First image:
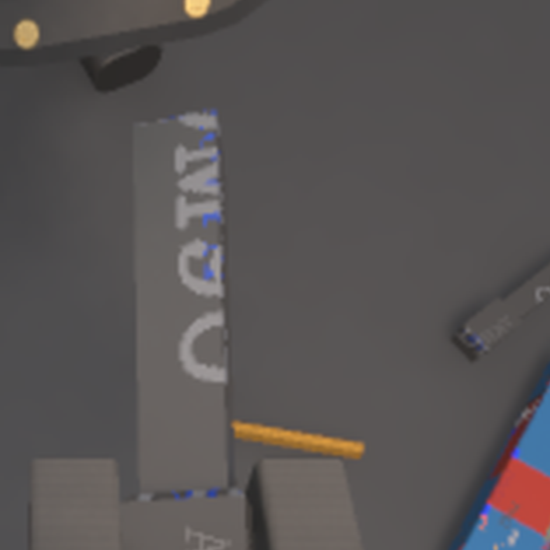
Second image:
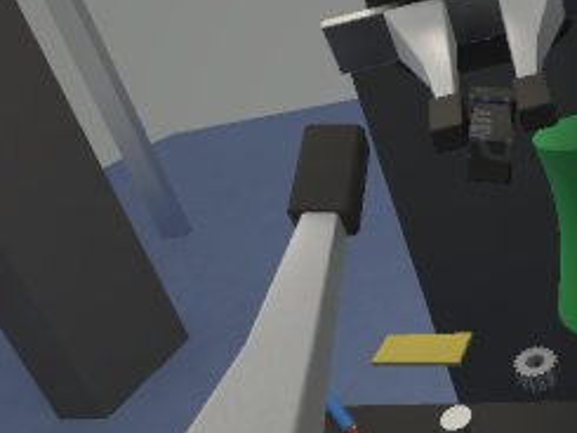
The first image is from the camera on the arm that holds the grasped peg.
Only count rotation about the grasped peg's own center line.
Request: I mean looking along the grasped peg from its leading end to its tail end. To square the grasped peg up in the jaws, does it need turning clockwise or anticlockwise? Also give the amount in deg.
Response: anticlockwise, 18°
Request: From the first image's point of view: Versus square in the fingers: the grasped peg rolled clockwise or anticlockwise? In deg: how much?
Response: anticlockwise, 18°
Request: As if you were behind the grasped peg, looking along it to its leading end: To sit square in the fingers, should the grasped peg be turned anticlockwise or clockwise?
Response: clockwise
